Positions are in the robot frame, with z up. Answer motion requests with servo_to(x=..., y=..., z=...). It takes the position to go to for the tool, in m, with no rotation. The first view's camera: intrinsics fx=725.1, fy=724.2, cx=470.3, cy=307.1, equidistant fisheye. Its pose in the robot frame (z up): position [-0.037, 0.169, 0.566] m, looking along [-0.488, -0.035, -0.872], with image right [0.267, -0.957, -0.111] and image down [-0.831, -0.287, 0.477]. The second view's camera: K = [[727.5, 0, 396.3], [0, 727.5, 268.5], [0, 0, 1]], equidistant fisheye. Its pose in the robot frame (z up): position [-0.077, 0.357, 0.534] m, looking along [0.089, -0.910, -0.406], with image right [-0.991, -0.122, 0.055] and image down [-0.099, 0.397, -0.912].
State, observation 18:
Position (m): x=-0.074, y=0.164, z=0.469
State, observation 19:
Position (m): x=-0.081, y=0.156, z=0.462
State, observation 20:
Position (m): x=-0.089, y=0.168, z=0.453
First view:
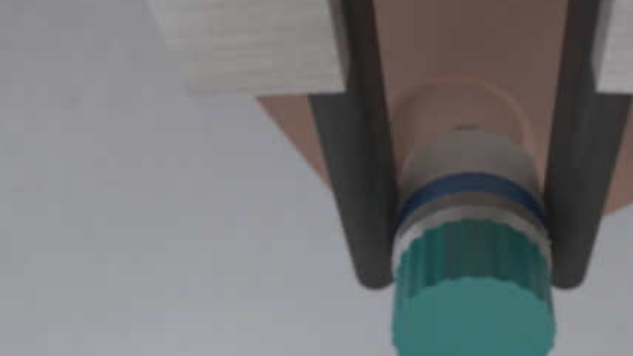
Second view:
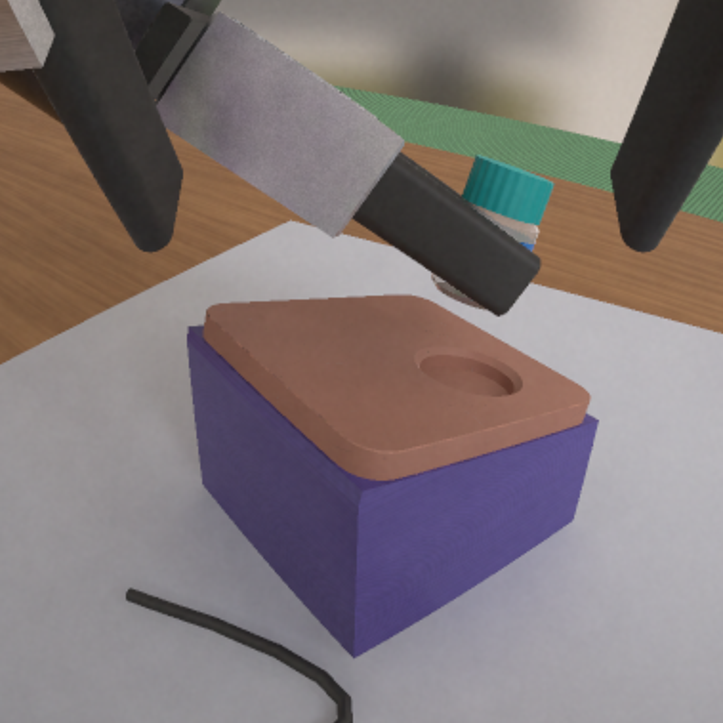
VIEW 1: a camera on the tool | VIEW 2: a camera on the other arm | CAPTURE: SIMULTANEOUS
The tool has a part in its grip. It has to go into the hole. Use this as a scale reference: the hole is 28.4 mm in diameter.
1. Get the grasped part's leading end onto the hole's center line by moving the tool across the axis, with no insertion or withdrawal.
servo_to(x=-0.094, y=0.170, z=0.452)
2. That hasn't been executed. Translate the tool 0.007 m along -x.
servo_to(x=-0.096, y=0.168, z=0.453)
